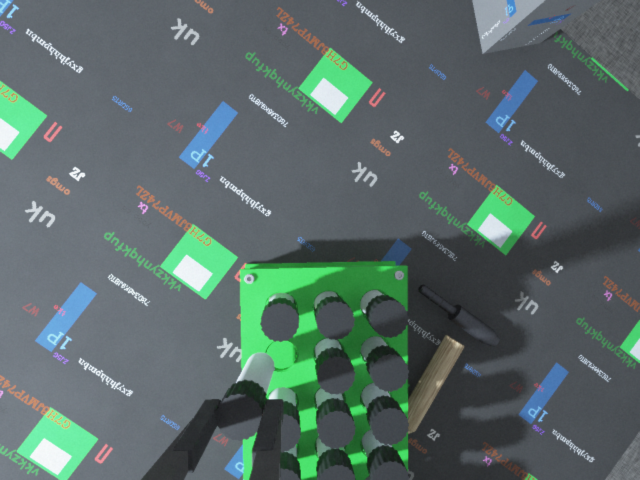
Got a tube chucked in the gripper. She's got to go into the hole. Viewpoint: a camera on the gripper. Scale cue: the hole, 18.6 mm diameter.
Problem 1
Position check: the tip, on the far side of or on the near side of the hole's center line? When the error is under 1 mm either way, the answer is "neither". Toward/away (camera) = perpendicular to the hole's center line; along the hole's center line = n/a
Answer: Far side
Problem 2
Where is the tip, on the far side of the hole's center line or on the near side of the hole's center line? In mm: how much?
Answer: 4.0 mm to the far side
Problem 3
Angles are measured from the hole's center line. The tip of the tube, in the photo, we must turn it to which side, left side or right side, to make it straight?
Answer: left
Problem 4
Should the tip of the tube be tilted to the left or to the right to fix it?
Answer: The tip should be tilted to the left.
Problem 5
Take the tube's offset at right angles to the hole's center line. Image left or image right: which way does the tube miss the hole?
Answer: Image left
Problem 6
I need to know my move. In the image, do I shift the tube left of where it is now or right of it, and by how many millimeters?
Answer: Right of it, 11.5 mm
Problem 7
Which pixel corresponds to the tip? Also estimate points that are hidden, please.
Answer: [260, 365]
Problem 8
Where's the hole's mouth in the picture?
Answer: [281, 355]
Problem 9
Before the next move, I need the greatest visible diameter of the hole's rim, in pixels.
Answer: 31
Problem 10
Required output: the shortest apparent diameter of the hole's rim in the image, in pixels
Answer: 30
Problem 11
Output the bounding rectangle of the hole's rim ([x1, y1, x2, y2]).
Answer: [266, 340, 296, 370]
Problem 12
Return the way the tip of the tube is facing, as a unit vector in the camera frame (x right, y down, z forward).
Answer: [0.01, -0.02, 1.00]
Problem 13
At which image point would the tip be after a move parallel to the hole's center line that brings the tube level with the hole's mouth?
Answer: [261, 360]
